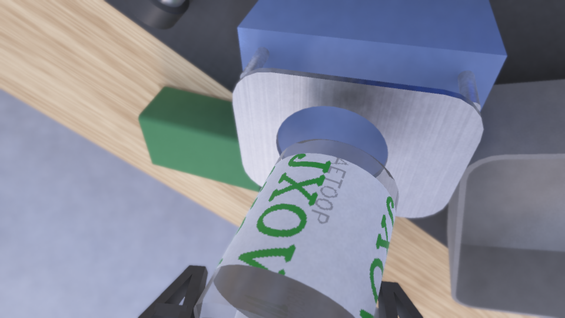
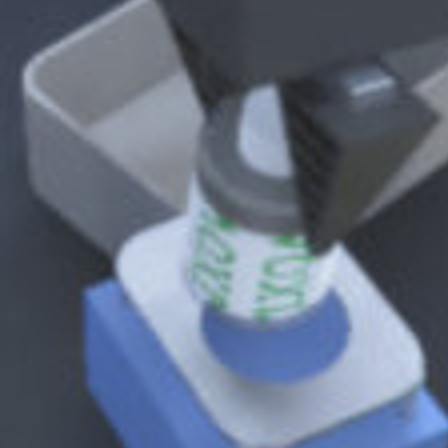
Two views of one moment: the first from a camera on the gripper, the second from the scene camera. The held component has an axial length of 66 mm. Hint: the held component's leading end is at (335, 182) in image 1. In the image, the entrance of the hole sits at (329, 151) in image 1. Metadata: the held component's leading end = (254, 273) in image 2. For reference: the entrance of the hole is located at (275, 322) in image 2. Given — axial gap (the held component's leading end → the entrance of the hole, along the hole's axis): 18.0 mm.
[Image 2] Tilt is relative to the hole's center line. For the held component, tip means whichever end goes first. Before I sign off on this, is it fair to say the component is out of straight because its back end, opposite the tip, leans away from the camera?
No
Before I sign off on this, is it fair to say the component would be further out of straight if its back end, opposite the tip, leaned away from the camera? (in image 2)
No
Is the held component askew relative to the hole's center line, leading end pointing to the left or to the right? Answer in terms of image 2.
Left
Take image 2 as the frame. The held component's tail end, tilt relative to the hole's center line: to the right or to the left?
Right
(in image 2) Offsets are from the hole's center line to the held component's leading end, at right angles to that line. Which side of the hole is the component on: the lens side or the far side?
the far side
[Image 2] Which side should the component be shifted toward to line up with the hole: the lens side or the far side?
the lens side
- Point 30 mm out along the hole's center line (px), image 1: (312, 218)
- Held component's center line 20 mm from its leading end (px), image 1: (316, 233)
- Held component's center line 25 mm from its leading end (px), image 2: (265, 216)
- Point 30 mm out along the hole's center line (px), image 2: (282, 248)
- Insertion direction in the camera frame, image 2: [-0.01, 0.70, 0.72]
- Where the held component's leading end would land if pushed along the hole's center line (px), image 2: (251, 316)
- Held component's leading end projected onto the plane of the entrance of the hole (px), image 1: (344, 144)
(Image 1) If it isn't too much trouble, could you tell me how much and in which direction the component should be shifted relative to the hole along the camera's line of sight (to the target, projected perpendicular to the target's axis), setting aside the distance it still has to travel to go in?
5.1 mm away from the camera
